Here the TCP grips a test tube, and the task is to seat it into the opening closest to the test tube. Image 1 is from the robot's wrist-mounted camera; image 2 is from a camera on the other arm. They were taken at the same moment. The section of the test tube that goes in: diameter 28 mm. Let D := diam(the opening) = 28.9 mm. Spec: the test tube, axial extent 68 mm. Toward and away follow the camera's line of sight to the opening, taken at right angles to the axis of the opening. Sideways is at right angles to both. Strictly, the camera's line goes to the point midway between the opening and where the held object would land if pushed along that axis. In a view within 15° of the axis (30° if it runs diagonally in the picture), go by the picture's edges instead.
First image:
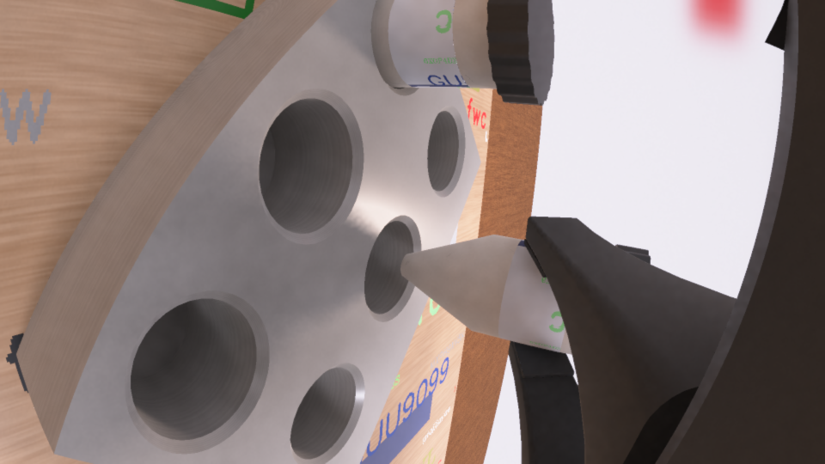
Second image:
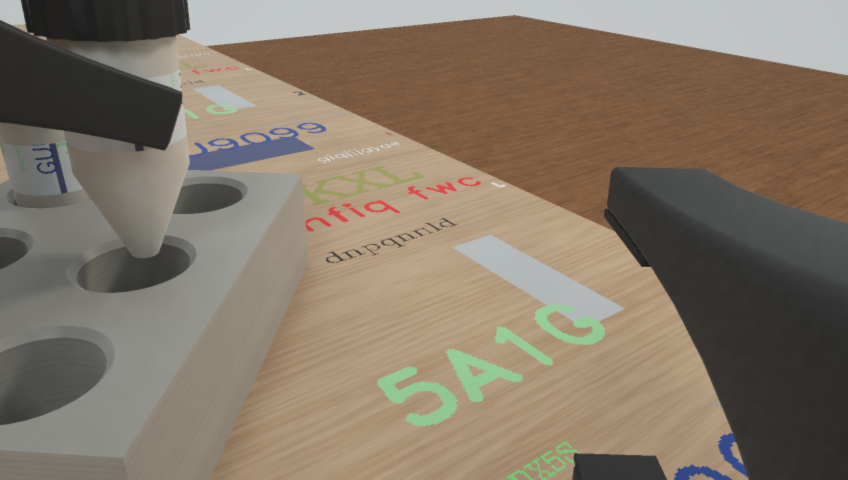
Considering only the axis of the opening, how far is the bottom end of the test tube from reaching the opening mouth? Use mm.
1.3 mm
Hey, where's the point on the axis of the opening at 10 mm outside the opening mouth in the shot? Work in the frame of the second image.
[126, 228]
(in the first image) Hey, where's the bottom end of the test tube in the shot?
[406, 265]
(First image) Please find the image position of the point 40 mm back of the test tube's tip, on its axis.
[535, 294]
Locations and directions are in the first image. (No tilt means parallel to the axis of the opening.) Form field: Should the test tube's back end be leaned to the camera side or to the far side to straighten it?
The back end should be leaned 2° to the camera side.
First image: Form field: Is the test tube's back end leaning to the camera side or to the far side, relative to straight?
The back end leans 2° to the far side.
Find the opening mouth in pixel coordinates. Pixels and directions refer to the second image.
[133, 261]
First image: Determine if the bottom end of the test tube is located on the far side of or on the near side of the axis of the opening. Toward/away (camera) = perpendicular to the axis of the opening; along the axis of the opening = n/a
Far side
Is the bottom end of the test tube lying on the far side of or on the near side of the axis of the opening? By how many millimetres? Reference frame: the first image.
Far side, 3.2 mm
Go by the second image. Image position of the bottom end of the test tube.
[145, 252]
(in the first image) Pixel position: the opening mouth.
[396, 269]
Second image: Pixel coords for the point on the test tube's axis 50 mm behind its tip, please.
[118, 68]
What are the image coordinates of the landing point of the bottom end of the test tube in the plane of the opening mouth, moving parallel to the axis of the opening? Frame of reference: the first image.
[402, 264]
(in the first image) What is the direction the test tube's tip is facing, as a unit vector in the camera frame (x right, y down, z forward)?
[-0.90, -0.17, 0.40]
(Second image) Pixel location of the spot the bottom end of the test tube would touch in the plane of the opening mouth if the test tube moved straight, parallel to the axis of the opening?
[146, 256]
